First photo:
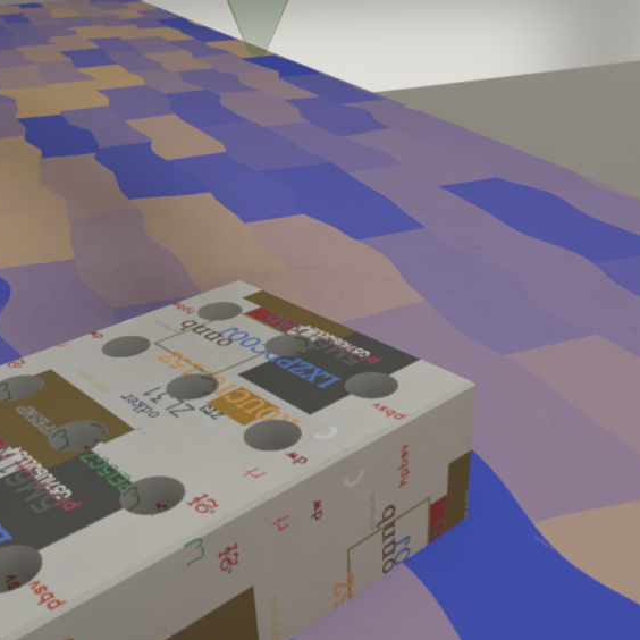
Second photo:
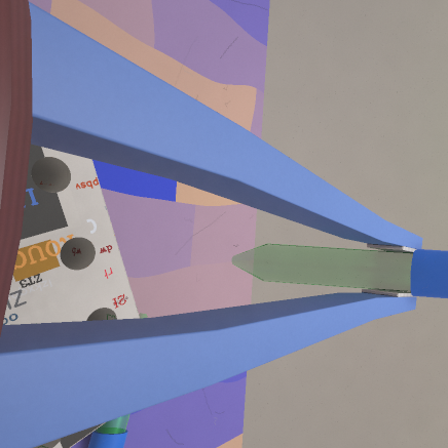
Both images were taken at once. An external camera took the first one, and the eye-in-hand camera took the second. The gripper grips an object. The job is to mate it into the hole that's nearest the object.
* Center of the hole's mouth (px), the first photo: [272, 434]
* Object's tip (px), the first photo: [257, 53]
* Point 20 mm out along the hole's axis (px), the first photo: [266, 362]
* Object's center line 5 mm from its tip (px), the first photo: [257, 26]
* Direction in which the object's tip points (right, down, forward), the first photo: [-0.05, 0.75, 0.65]
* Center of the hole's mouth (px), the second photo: [78, 253]
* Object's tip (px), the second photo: [234, 260]
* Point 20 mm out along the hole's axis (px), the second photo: [112, 257]
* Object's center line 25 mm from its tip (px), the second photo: [300, 264]
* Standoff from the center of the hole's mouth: 85.9 mm
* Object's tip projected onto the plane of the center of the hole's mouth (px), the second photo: [67, 243]
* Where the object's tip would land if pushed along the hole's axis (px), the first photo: [283, 421]
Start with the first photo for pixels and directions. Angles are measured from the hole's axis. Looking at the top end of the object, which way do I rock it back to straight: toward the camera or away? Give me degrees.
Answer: Away from the camera, 10°
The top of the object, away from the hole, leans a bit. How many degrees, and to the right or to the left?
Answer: 4° to the right
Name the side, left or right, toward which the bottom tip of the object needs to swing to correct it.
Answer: right
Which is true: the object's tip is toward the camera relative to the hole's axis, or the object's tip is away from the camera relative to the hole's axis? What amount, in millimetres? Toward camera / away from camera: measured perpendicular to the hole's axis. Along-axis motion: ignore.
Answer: Away, 5.8 mm
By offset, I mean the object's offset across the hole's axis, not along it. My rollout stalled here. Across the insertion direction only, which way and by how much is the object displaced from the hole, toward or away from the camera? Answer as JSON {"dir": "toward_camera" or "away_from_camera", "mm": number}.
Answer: {"dir": "away_from_camera", "mm": 5.8}
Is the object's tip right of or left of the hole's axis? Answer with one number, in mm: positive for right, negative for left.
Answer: 2.9
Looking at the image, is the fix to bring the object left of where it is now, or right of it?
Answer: The fix is to bring it left.
